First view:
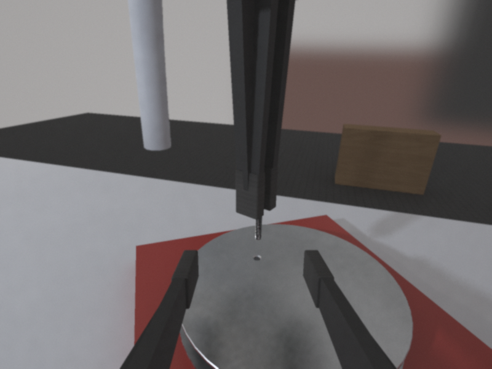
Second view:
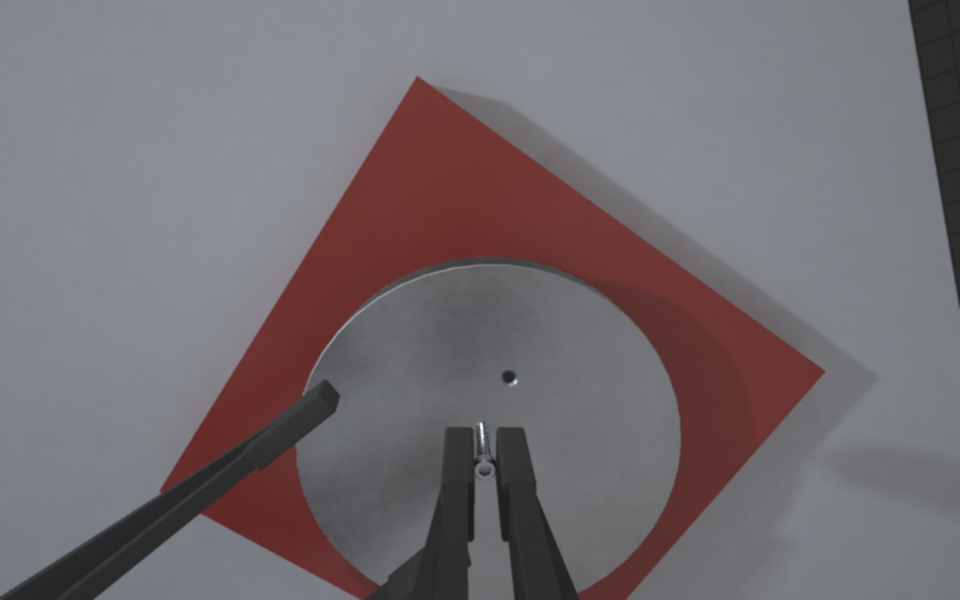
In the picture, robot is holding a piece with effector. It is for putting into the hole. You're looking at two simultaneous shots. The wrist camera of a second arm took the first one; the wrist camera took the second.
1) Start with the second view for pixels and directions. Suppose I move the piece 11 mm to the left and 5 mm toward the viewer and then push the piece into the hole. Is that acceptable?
Not yet. That move goes the wrong way. Shift the piece 11 mm to the right and 5 mm toward the viewer. Then slide it straight in.
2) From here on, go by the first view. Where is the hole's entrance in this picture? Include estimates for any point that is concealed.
[257, 257]
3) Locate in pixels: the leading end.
[258, 238]
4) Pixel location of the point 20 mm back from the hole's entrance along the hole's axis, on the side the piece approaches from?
[258, 233]
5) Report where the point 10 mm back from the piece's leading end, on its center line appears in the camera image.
[258, 225]
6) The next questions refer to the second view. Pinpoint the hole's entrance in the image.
[509, 378]
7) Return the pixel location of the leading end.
[482, 427]
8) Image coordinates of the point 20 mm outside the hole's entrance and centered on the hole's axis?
[513, 402]
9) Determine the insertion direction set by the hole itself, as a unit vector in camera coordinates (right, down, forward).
[-0.02, -0.24, 0.97]
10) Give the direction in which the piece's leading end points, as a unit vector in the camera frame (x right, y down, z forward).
[-0.02, -0.24, 0.97]
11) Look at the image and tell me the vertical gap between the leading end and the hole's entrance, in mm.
24
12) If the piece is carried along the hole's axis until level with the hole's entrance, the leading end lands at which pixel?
[480, 395]
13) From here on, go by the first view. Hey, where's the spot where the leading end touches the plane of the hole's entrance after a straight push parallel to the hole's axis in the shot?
[256, 268]
